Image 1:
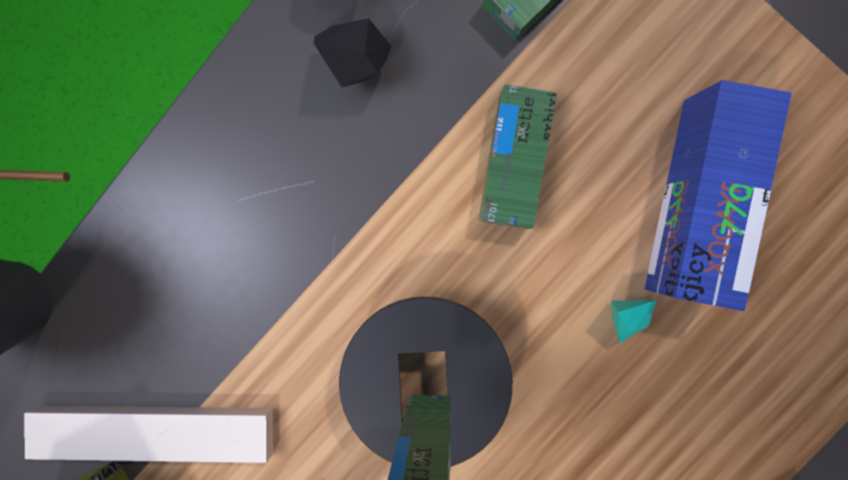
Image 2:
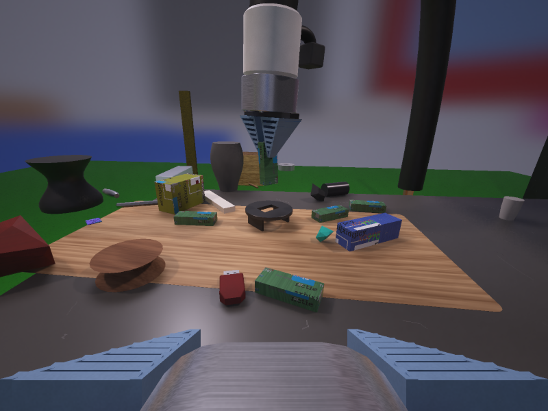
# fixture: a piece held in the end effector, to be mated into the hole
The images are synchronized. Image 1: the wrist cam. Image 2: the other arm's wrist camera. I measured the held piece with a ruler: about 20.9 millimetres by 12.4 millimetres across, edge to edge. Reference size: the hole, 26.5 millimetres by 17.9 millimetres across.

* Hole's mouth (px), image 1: (423, 386)
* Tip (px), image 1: (429, 428)
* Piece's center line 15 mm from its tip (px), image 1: (426, 453)
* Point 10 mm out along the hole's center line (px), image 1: (422, 396)
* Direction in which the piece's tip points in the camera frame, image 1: [0.08, -0.06, 1.00]
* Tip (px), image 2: (269, 183)
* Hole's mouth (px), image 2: (268, 208)
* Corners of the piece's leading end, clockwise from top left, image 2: (260, 184), (272, 181), (278, 183), (265, 185)
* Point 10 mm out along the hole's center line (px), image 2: (268, 201)
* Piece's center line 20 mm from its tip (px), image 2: (268, 168)
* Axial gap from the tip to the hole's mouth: 35.9 mm
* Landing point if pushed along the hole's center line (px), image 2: (268, 208)
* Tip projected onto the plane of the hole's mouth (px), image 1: (430, 389)
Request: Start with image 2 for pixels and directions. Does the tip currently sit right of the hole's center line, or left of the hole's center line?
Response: Right
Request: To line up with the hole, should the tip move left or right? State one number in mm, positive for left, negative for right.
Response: +1.0
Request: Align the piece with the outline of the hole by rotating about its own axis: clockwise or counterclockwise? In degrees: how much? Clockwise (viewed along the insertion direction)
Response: 3 degrees counterclockwise
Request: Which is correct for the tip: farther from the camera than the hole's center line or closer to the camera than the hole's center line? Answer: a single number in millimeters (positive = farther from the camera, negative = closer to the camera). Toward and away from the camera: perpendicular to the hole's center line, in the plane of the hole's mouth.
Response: -2.8
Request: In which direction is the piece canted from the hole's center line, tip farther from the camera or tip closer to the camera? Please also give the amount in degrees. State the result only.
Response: 1 degree closer
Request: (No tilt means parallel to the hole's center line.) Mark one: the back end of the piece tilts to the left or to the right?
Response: left
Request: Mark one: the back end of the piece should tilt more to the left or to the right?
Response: right
